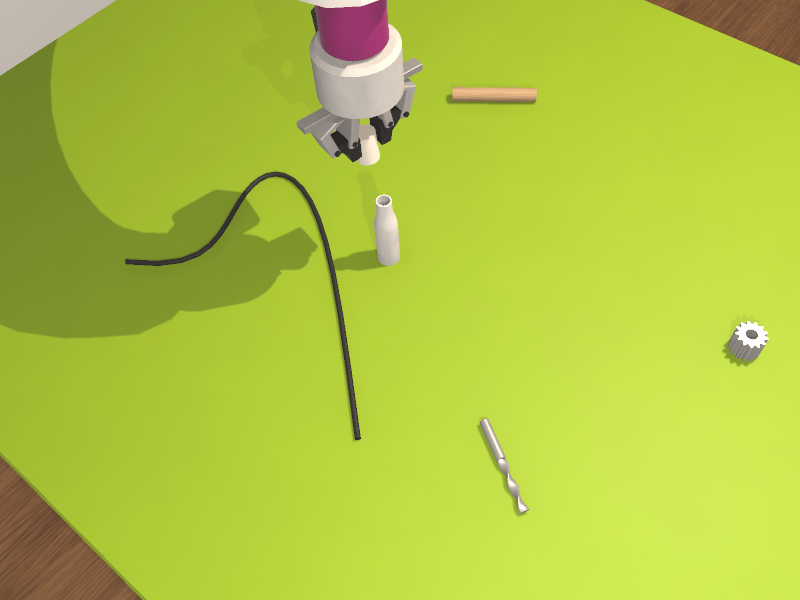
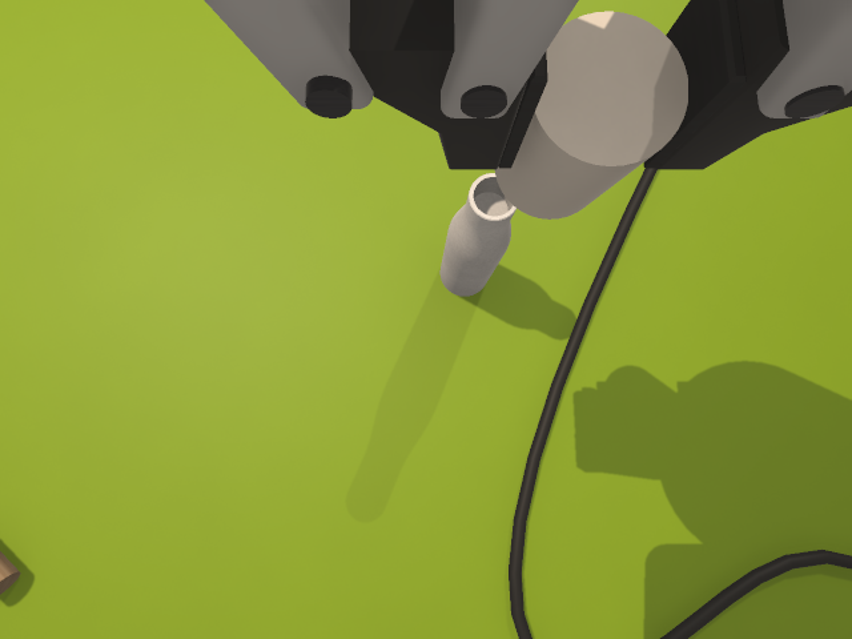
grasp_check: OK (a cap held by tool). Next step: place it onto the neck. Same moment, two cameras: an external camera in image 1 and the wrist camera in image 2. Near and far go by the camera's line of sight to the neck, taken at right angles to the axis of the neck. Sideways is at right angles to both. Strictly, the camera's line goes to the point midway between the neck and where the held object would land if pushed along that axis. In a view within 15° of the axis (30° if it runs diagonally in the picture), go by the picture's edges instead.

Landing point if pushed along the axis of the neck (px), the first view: (372, 192)

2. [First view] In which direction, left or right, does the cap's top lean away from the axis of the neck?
Left
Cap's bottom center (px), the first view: (368, 157)
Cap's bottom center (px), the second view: (548, 165)

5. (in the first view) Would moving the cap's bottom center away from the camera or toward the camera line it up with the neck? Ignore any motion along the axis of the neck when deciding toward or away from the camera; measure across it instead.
Toward

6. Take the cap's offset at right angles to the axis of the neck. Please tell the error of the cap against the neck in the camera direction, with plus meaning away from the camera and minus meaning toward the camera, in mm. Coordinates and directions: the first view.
+10 mm

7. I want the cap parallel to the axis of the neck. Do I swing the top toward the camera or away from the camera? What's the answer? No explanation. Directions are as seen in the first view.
Toward

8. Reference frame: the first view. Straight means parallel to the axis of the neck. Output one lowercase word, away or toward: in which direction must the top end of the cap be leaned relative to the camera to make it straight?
toward
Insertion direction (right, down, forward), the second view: [0.00, 0.17, 0.99]
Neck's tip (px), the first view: (383, 200)
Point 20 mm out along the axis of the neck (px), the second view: (509, 157)
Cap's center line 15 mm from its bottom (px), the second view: (580, 125)
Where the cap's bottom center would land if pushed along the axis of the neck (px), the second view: (504, 243)
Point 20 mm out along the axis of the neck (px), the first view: (382, 183)
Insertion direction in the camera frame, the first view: [0.05, 0.56, 0.83]
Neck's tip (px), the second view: (494, 196)
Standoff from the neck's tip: 40 mm

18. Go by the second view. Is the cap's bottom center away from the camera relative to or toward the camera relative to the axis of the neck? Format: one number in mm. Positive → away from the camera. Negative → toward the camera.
-10

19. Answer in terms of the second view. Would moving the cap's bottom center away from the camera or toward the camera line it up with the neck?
Away

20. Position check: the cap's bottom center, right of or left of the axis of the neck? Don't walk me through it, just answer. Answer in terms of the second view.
Right

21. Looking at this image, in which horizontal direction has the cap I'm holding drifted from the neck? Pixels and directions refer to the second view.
To the right.
